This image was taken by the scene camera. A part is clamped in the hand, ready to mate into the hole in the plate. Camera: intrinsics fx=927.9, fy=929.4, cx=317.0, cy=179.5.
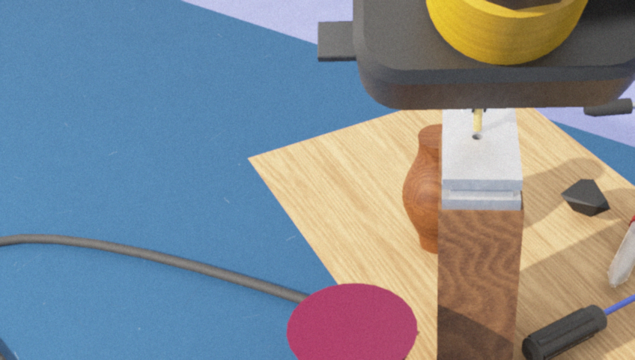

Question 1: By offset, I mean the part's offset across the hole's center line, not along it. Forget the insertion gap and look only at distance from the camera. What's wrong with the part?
Too far from the camera.
